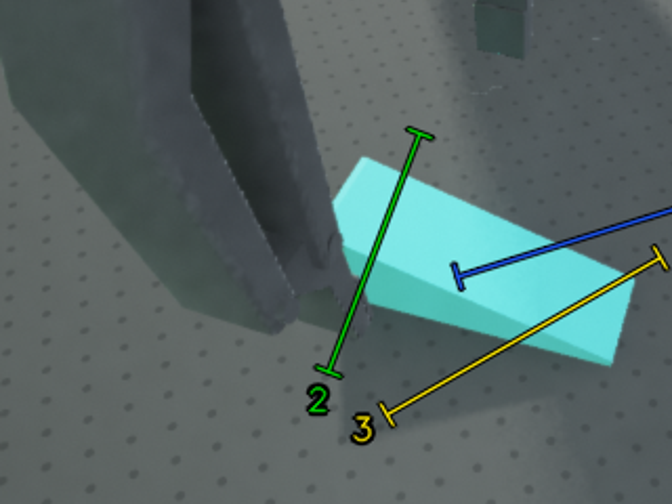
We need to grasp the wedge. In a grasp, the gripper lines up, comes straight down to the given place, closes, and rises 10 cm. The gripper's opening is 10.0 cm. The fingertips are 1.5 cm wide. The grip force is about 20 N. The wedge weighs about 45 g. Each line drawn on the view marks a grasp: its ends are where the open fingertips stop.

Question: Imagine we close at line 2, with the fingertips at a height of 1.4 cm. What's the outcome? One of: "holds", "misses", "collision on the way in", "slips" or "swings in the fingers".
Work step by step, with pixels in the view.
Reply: Open fingertips: [328, 371] and [419, 133]
Way in: clear.
The fingers overlap it by 1.5 cm from their tips.
Width at the pads: 3.4 cm
Once gripped, the pads press on it about 5° from head-on.
Weight: about 45 g
Center of mass: [449, 261], 2.3 cm horizontally from the middle of where it's gripped
The pads can hold that.
Answer: holds
